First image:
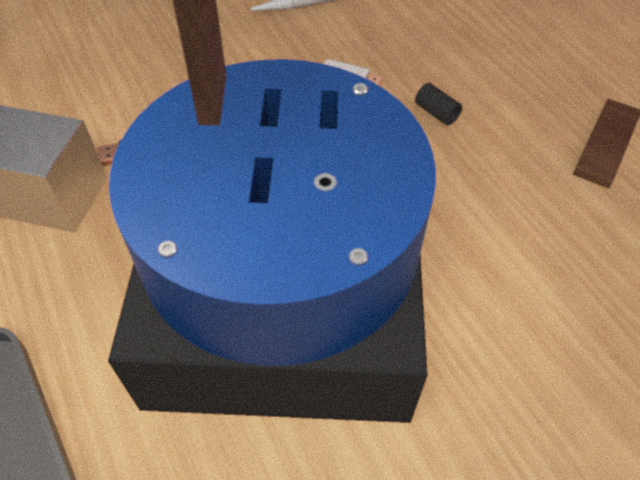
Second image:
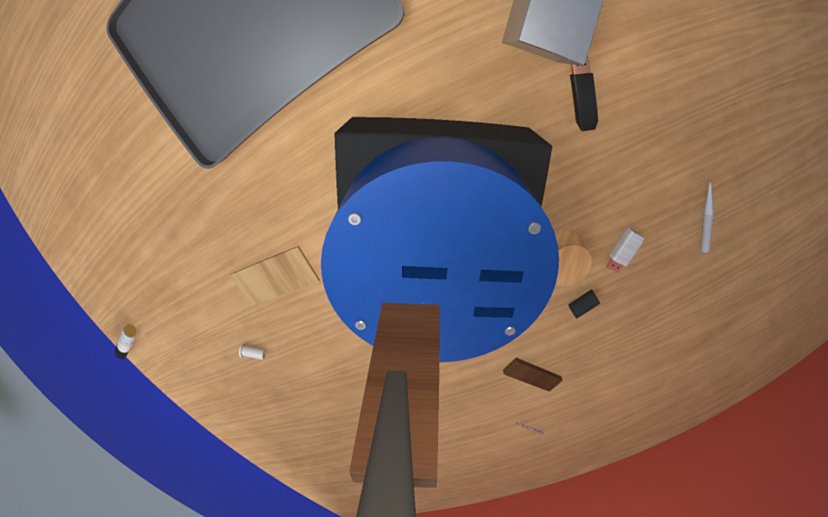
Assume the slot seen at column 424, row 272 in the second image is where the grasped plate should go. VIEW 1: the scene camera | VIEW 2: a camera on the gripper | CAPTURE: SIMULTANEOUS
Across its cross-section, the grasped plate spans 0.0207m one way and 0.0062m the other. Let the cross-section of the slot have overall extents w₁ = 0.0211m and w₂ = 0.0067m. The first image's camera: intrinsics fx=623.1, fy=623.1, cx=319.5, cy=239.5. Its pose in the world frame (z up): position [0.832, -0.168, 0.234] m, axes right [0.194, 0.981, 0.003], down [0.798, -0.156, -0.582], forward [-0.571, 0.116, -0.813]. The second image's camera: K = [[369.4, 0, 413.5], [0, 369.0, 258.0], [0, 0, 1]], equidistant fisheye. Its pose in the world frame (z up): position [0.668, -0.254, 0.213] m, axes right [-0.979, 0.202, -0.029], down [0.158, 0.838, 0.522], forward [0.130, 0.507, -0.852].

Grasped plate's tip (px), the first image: (213, 100)
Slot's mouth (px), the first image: (261, 179)
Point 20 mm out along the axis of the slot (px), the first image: (256, 138)
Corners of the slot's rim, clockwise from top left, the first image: (255, 157), (273, 157), (268, 203), (248, 202)
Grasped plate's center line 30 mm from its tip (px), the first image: (197, 11)
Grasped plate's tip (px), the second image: (410, 309)
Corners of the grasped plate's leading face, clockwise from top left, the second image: (382, 302), (440, 304), (439, 317), (383, 315)
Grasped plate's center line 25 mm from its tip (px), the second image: (405, 361)
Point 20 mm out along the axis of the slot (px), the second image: (424, 299)
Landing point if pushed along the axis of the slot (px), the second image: (414, 252)
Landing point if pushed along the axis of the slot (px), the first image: (229, 190)
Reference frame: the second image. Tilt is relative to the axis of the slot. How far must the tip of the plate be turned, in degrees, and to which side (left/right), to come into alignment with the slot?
2 degrees, left
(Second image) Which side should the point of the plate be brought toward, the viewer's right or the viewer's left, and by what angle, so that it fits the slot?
The viewer's left, 2°
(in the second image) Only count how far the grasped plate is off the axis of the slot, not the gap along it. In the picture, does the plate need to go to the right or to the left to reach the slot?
It needs to go to the right.
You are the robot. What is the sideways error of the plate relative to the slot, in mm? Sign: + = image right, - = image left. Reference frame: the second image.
-5.0 mm
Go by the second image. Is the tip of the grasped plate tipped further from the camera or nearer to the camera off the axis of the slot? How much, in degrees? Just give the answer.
Nearer, 1 degree
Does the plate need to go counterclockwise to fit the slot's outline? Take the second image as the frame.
No
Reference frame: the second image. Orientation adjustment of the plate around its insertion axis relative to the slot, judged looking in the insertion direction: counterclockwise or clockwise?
clockwise
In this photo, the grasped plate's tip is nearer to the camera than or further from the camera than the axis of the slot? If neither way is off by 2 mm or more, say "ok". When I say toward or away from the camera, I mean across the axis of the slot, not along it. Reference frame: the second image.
Nearer
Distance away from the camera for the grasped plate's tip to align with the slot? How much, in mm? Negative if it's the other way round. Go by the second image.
10.8
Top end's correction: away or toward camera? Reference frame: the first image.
away
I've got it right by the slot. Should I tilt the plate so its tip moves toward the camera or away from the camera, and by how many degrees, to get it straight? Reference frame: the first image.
Tip toward the camera, 2°
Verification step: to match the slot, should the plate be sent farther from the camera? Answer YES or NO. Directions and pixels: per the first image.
YES
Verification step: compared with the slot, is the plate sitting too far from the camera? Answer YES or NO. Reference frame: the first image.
NO
